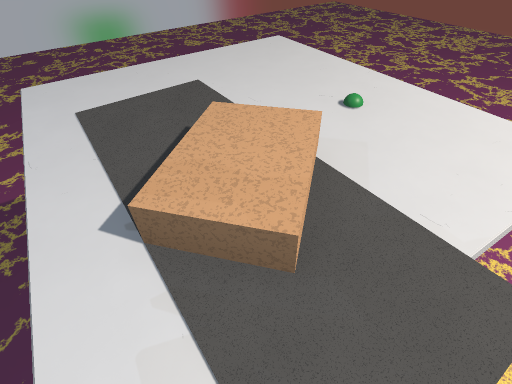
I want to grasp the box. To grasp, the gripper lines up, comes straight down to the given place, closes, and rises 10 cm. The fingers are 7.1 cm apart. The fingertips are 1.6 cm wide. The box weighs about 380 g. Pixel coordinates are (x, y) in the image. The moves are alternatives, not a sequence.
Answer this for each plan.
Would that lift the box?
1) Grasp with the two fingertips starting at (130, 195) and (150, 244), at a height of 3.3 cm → No.
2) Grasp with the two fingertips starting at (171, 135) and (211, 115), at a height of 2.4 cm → No.
